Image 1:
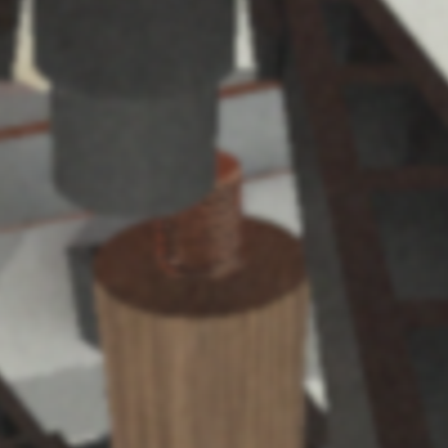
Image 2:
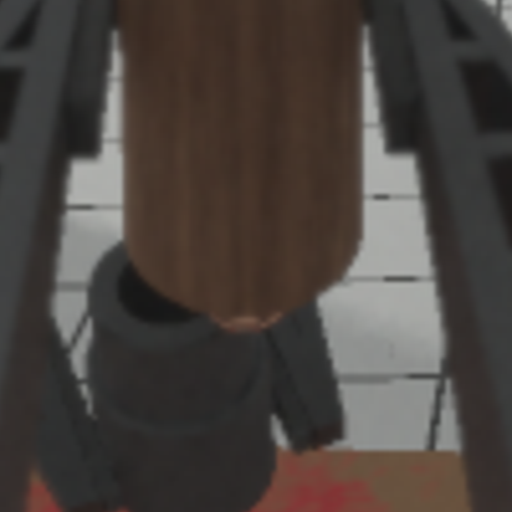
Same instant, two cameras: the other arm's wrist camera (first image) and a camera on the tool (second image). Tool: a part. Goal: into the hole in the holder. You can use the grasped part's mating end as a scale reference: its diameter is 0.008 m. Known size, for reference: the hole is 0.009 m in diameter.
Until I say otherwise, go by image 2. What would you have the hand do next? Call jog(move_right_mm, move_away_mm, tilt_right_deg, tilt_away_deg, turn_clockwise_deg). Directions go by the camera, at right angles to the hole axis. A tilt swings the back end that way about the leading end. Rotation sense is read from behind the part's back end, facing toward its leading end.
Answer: jog(-6.7, 2.9, -2, -1, 0)
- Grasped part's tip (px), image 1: x=198, y=164
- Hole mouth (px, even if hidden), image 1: x=134, y=180
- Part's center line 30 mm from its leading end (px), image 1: x=207, y=434
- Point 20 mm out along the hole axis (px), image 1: x=134, y=369
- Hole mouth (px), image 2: x=167, y=285
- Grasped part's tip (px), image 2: x=245, y=298
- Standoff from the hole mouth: 0.8 mm
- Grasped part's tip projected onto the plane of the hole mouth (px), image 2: x=245, y=303
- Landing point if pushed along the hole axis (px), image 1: x=198, y=156
